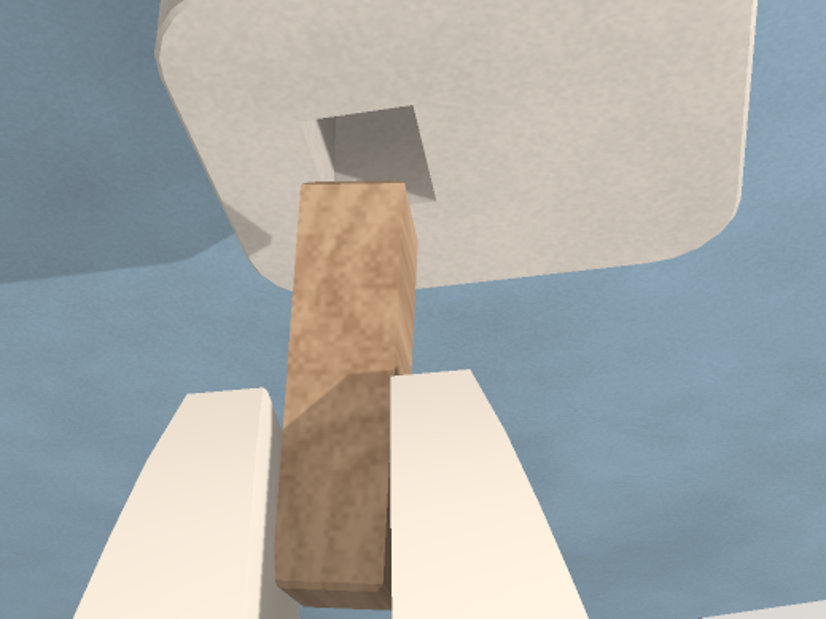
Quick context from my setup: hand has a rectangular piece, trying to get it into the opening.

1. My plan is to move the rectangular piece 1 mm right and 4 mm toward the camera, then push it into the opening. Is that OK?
Not yet. That move goes the wrong way. Tilt the rectangular piece's back end 2° right and 13° toward the camera, pivoting on its tip. Turn it 5° counterclockwise, as seen from its back end. Shift the rectangular piece 1 mm right and 4 mm away from the camera. Then guide it straight in.
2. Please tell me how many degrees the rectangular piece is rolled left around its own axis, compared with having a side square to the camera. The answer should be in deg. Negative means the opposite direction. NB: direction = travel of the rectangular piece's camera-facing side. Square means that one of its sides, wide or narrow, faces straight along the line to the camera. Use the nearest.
9
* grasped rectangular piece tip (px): [362, 209]
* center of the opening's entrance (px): [370, 162]
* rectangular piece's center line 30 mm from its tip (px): [342, 524]
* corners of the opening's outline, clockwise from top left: [299, 121], [413, 105], [436, 201], [332, 214]
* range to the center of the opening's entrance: 13.0 cm
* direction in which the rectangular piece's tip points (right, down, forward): [0.06, -0.97, 0.22]
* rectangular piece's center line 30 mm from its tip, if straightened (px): [355, 498]
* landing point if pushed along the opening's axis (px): [364, 131]
